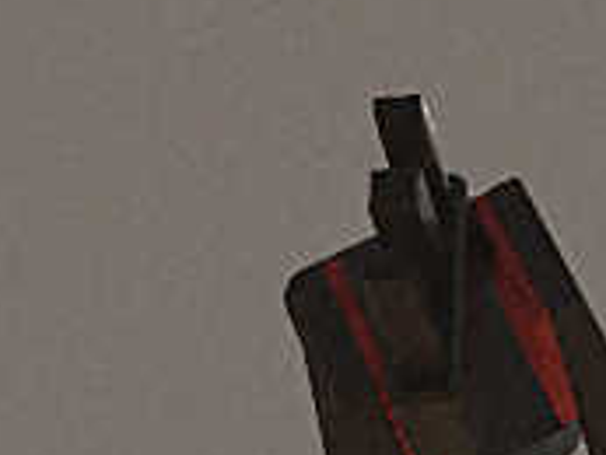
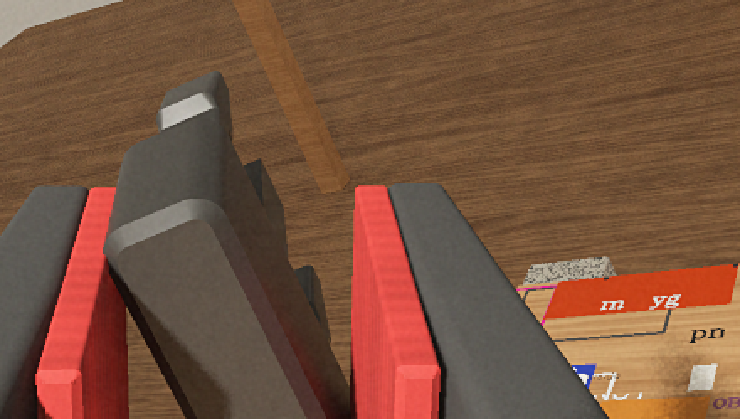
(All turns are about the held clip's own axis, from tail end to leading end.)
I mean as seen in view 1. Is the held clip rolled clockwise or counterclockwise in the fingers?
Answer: clockwise
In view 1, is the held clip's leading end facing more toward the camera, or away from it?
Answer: toward
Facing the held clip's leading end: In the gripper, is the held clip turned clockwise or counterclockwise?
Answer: clockwise
